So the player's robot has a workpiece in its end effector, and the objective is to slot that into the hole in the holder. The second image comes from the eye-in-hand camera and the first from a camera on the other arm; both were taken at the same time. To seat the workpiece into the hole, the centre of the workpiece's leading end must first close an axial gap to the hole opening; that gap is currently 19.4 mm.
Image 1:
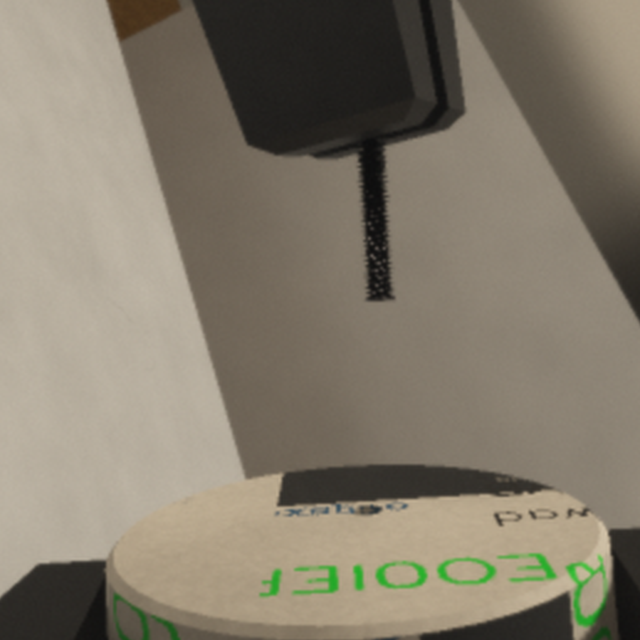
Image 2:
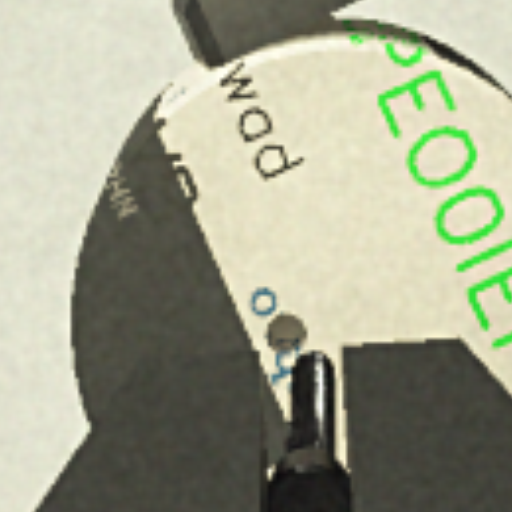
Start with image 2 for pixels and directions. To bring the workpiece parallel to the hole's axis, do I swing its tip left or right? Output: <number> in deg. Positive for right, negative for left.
-2

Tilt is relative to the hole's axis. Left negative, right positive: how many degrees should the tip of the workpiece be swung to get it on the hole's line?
-2°

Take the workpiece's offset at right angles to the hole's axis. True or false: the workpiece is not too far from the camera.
True

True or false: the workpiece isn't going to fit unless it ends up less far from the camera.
False
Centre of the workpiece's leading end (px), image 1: (380,300)
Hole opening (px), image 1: (365,510)
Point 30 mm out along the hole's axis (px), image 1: (343,188)
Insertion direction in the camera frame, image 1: [0.07, 0.99, -0.11]
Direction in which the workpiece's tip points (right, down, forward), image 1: [0.05, 0.99, -0.15]
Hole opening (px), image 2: (286,334)
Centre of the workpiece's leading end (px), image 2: (313,372)
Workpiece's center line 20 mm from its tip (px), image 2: (309,503)
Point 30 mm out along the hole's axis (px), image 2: (293,499)
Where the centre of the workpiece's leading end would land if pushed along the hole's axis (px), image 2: (305,286)
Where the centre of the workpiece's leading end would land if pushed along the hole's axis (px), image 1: (396,518)
